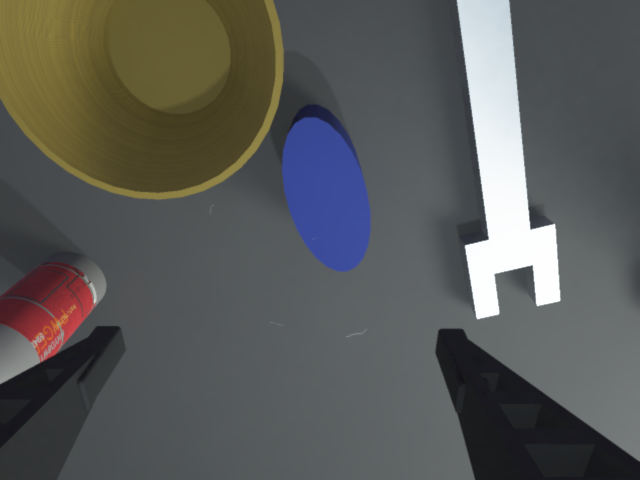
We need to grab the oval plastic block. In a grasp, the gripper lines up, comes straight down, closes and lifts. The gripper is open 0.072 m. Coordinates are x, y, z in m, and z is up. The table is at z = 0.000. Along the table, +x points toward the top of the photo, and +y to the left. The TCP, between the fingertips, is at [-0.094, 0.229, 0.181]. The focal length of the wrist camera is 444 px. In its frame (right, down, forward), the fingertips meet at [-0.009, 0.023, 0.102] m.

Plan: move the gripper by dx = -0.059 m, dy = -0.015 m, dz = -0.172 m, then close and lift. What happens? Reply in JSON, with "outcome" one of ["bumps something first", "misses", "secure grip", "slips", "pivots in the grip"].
{"outcome": "slips"}

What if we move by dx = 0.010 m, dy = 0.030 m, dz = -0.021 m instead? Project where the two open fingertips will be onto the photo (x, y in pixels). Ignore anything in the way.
[38, 256] and [310, 258]

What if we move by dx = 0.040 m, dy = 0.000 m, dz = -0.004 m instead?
[94, 164] and [454, 166]
